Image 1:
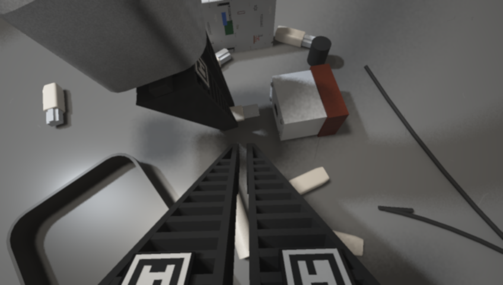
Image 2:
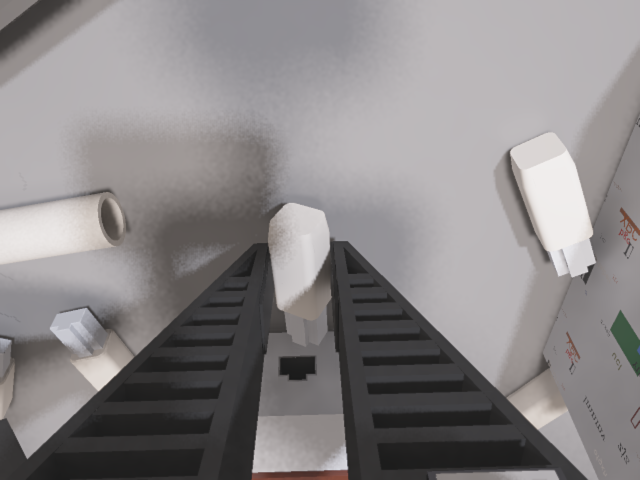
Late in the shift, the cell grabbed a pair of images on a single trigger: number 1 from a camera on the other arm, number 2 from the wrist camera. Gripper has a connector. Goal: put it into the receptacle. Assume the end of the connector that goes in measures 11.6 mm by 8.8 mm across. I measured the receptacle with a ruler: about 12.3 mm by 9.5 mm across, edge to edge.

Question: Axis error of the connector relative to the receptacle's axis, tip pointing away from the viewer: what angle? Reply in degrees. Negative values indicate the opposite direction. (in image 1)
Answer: 1

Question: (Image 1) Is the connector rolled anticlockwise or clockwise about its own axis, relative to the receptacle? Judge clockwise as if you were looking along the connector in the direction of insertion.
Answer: clockwise

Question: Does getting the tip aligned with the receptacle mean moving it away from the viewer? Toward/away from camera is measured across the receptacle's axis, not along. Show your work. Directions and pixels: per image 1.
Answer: Image 1: tip at [258, 109], receptacle at [276, 110]
Image 2: tip at [307, 332], receptacle at [297, 365]
Let g be the gap along the axis, d the offset away from image 1's camera, and s the offset downward in image 1
s ≈ -3.1 mm
In image 1 it looks 17.0 mm out along the axis: 0.98 g + 0.18 d = 17.0
In image 2 it looks 4.0 mm across the axis (right is positive): 0.57 d - 0.82 s = 4.0
Solving: g = 16.9 mm, d = 2.6 mm
Final answer: no

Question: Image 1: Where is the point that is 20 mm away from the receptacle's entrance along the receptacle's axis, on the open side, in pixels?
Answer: [255, 113]

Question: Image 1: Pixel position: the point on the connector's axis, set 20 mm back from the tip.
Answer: [237, 113]

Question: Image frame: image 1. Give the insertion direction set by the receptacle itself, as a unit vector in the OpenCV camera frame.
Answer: [0.98, -0.17, 0.05]

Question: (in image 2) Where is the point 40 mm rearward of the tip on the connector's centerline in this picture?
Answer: [299, 240]

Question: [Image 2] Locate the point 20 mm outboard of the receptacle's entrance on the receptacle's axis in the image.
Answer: [294, 328]

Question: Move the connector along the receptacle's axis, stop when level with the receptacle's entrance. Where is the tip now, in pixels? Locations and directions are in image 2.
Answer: [308, 363]

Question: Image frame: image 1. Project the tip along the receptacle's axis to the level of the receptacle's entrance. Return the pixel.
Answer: [275, 107]
